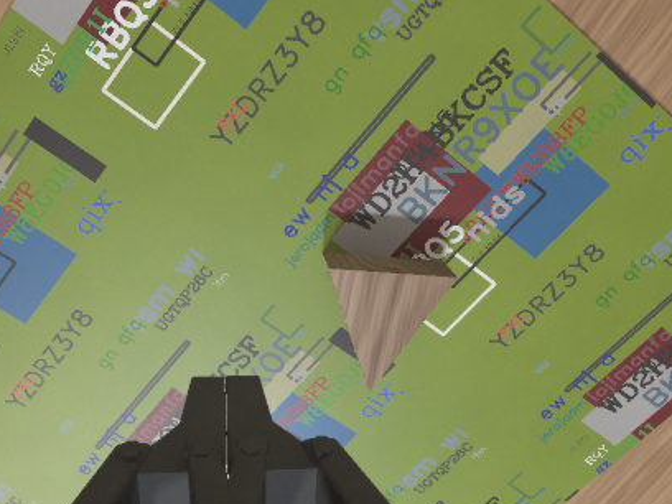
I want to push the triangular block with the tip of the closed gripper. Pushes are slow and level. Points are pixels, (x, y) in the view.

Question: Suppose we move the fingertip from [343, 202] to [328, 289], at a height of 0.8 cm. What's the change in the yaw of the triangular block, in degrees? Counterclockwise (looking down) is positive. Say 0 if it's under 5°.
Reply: 37
